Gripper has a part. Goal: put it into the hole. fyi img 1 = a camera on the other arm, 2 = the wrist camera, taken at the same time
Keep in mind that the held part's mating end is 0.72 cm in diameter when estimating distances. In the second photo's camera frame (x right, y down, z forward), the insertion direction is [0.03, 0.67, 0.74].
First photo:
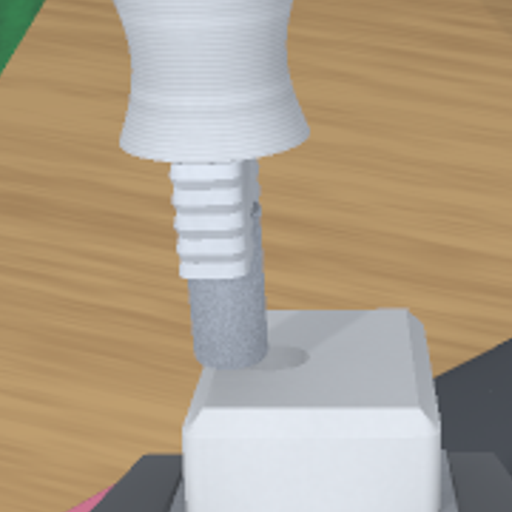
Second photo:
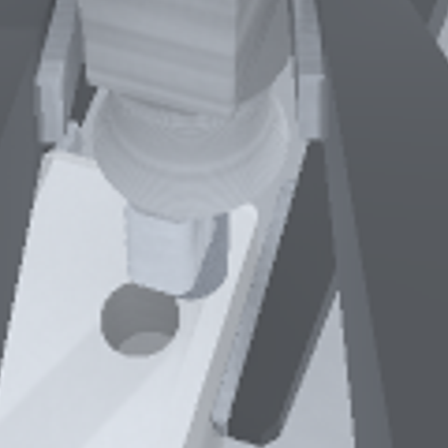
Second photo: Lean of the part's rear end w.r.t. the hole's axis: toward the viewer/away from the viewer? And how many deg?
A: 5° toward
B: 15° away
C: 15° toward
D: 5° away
D
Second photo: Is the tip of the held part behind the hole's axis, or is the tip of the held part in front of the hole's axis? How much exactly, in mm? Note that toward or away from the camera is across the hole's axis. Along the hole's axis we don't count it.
behind, 3.1 mm
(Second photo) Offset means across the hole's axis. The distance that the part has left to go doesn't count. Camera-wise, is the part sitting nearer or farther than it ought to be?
farther
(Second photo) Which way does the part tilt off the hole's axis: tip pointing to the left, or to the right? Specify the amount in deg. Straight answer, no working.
left, 4°
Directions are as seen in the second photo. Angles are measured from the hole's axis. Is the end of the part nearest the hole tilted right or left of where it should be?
left
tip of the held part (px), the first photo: [231, 354]
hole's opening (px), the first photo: [272, 357]
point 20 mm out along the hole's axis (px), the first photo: [265, 163]
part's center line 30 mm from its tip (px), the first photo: [208, 43]
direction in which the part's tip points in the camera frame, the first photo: [0.03, 0.91, 0.42]
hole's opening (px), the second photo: [140, 318]
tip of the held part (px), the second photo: [190, 267]
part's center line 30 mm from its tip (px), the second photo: [190, 74]
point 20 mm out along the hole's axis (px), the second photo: [122, 219]
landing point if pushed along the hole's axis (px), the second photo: [192, 278]
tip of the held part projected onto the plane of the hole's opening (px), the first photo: [232, 376]
